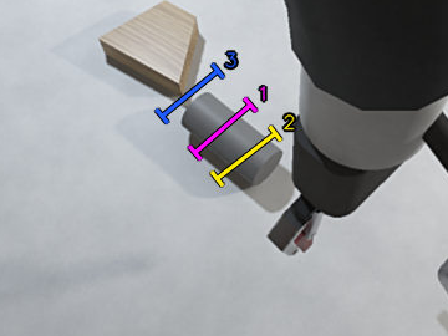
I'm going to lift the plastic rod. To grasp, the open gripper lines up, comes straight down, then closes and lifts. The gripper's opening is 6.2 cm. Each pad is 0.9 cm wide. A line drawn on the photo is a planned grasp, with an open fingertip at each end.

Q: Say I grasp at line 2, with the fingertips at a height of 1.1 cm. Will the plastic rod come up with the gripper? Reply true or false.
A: true
